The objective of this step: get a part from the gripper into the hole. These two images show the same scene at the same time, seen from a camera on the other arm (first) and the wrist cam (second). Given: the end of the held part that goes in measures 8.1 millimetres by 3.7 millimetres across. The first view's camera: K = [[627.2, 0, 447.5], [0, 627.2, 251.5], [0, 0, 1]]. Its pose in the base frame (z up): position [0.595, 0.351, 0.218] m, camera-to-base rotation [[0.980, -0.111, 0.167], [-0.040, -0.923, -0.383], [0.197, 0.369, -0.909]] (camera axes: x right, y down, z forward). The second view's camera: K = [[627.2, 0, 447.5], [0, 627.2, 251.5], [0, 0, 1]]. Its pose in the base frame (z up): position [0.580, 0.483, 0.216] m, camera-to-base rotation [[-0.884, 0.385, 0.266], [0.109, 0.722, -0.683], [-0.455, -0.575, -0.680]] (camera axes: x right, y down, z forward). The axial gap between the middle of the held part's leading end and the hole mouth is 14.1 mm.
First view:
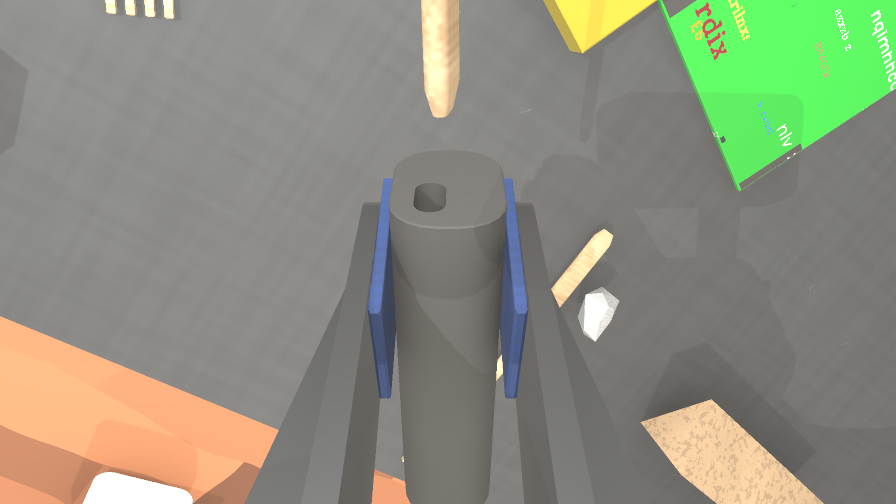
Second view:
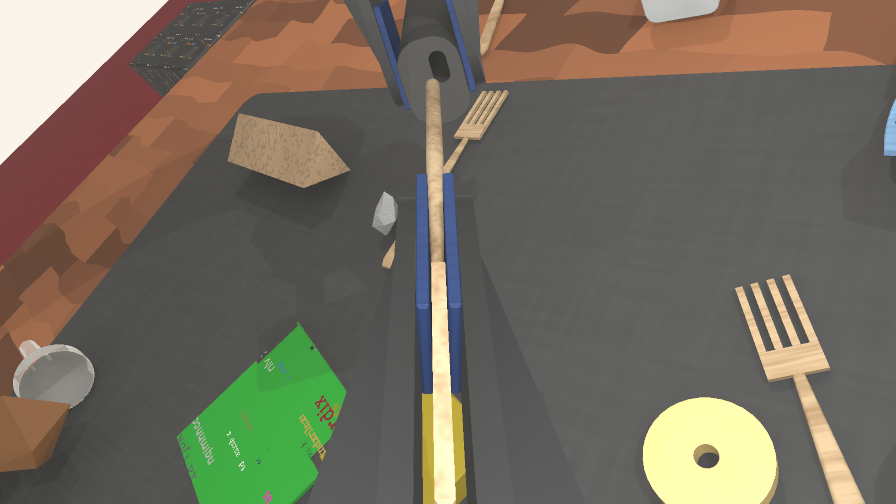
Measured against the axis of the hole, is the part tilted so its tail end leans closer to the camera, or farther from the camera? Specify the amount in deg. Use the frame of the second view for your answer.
closer, 1 deg
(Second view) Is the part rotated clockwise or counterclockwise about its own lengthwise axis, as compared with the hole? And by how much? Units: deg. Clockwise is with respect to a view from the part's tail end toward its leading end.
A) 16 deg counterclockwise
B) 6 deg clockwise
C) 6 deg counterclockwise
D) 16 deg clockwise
D
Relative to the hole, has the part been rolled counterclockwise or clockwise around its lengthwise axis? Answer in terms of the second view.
clockwise
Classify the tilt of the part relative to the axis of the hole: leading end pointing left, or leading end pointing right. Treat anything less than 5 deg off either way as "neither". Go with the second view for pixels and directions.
neither
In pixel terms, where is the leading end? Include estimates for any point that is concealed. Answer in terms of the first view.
[442, 111]
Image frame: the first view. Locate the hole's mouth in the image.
[430, 196]
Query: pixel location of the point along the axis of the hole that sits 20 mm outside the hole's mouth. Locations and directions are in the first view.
[428, 71]
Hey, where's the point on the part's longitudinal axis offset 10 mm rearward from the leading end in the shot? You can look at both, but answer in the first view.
[441, 41]
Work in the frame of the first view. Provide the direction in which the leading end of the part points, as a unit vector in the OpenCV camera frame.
[0.02, 0.83, 0.56]
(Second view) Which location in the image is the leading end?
[432, 87]
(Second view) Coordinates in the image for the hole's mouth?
[439, 66]
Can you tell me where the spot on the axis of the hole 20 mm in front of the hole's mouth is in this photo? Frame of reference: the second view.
[439, 93]
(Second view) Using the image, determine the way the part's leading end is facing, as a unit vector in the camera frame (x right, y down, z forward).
[-0.03, -0.58, 0.81]
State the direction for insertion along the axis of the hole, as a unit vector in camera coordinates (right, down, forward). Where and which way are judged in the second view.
[-0.01, -0.59, 0.81]
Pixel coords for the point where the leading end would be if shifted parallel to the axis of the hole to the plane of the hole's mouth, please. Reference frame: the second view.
[432, 69]
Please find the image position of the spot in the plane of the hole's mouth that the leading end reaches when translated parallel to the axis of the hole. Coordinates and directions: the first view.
[443, 196]
